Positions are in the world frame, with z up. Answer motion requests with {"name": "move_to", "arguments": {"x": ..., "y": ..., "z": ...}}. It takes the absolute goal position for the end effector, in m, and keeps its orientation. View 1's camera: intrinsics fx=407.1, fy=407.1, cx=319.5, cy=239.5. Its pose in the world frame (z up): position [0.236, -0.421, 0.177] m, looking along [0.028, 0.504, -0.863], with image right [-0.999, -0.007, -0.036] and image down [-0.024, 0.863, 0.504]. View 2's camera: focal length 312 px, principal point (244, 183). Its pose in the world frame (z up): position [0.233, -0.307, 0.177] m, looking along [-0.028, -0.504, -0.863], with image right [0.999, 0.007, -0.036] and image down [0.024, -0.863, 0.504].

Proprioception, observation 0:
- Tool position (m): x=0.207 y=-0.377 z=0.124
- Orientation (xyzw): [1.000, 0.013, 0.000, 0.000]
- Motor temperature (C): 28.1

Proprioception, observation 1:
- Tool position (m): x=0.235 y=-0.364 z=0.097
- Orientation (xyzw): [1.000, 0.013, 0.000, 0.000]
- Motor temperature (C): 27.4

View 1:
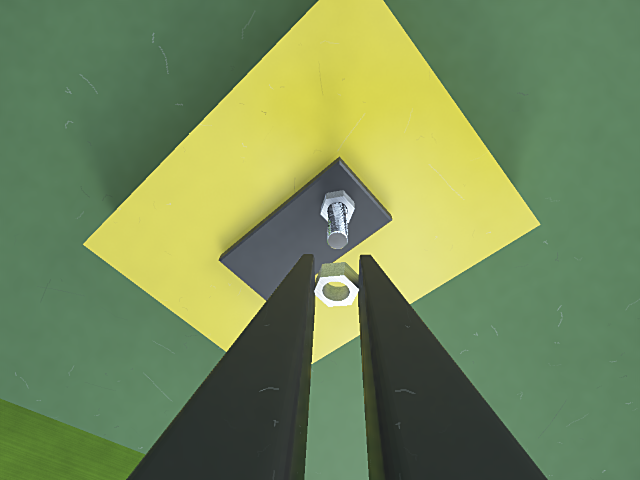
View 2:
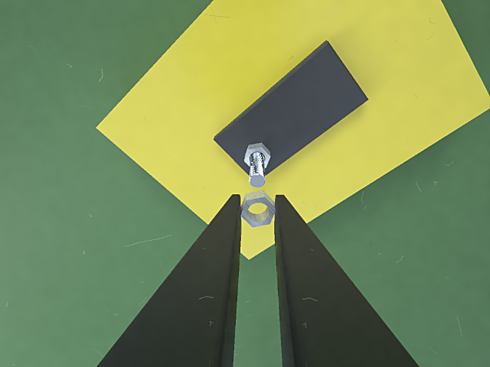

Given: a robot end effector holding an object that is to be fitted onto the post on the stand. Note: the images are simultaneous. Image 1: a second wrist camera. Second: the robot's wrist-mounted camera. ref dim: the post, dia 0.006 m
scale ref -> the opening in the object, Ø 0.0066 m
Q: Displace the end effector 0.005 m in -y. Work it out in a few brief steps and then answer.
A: Now at x=0.235 y=-0.364 z=0.097
Move by x=0.000 y=-0.005 z=0.000
x: 0.235 + 0.000 = 0.235
y: -0.364 - 0.005 = -0.369
z: 0.097 + 0.000 = 0.097
=> {"name": "move_to", "arguments": {"x": 0.235, "y": -0.369, "z": 0.097}}

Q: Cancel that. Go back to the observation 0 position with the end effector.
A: {"name": "move_to", "arguments": {"x": 0.207, "y": -0.377, "z": 0.124}}

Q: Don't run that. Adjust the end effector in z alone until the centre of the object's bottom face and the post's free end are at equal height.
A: {"name": "move_to", "arguments": {"x": 0.235, "y": -0.364, "z": 0.081}}
